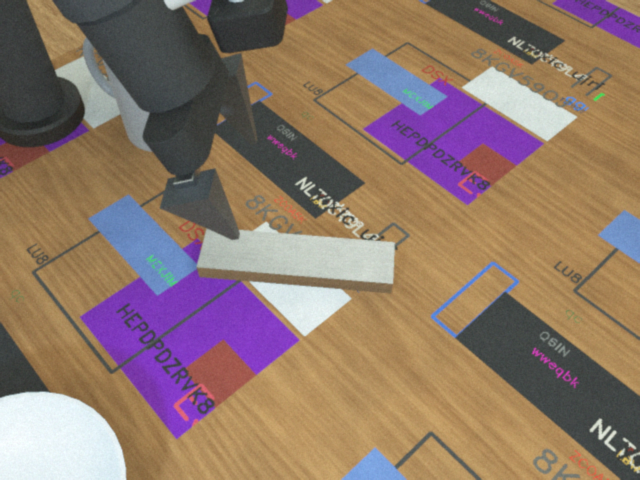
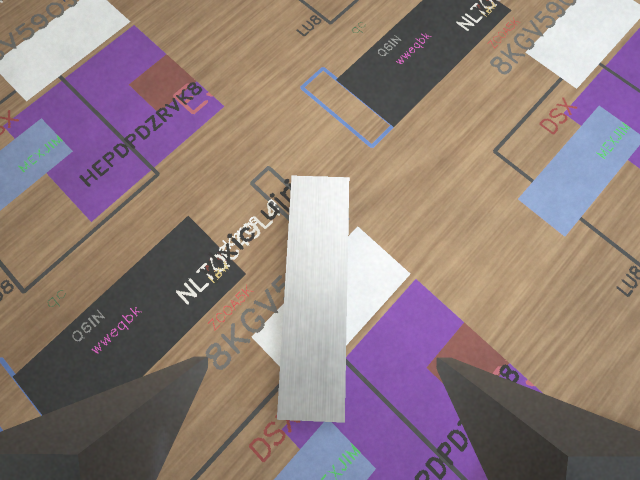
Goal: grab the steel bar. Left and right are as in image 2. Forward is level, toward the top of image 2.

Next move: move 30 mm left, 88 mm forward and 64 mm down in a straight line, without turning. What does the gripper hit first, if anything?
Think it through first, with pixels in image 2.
Path of the gripper's tip: (321, 362) to (274, 201)
Height above the table: 102 mm to 38 mm
Nothing is in the way.
Answer: Nothing
